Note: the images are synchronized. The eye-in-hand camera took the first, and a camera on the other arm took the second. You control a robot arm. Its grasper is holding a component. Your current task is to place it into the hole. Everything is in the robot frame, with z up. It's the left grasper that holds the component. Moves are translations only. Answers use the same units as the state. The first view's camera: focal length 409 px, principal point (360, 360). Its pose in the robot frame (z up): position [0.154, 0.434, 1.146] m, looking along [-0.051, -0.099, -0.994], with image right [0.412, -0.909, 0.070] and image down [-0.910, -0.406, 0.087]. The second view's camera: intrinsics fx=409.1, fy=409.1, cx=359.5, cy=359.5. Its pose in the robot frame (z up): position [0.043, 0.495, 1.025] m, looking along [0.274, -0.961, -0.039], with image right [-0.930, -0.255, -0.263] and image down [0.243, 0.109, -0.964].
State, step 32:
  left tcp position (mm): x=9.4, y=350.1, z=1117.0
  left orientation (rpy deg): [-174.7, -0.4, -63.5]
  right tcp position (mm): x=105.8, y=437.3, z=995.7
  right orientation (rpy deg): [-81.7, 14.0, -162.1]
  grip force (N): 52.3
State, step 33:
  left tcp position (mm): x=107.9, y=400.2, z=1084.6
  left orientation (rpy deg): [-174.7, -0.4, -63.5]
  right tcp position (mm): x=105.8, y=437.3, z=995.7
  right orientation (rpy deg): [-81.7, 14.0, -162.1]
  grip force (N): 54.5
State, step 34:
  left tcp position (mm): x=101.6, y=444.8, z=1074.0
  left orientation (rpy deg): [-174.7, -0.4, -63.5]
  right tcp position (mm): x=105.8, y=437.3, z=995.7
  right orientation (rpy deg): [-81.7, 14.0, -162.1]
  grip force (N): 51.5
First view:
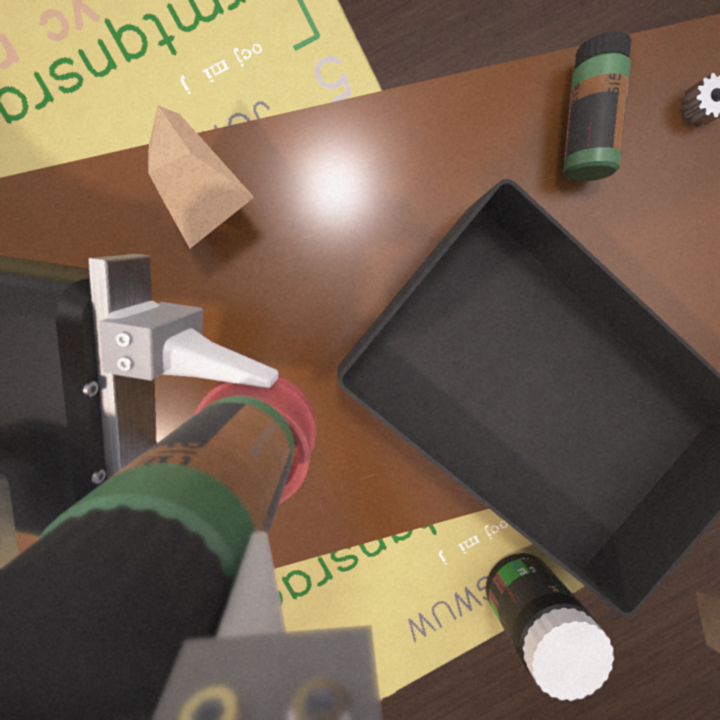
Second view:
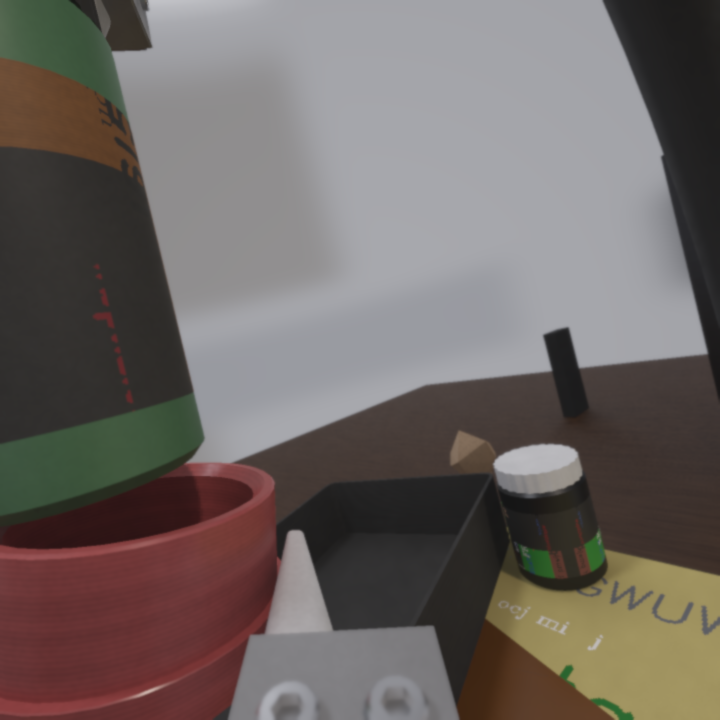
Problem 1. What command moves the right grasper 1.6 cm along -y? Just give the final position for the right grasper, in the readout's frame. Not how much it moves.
x=105.8, y=421.3, z=995.7
